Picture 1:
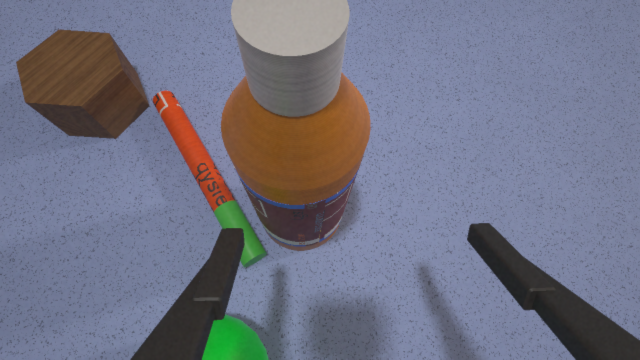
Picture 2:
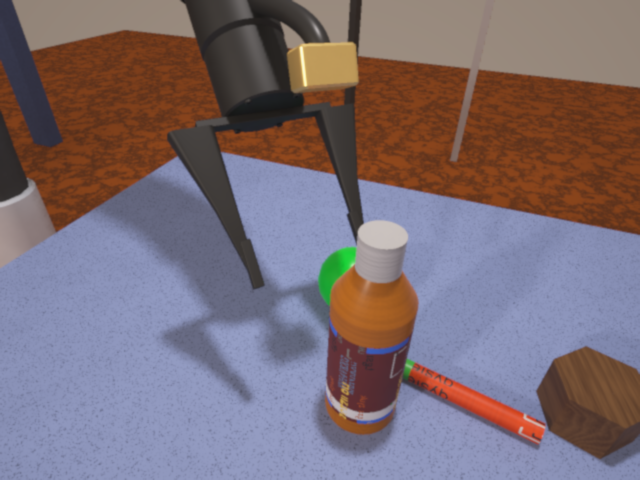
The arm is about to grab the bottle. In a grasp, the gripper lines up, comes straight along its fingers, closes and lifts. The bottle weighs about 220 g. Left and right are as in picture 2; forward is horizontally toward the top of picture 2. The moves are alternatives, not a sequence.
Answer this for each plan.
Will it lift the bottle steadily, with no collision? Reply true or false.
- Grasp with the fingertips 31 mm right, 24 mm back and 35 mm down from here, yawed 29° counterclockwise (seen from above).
true
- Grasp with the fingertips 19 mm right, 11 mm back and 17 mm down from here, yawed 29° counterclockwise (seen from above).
false
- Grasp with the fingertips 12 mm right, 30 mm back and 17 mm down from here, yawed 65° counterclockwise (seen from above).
false
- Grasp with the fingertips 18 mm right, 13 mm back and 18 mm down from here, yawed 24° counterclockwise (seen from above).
false
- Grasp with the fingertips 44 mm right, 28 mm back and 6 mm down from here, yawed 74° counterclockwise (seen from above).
true
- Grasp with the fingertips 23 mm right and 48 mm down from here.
false
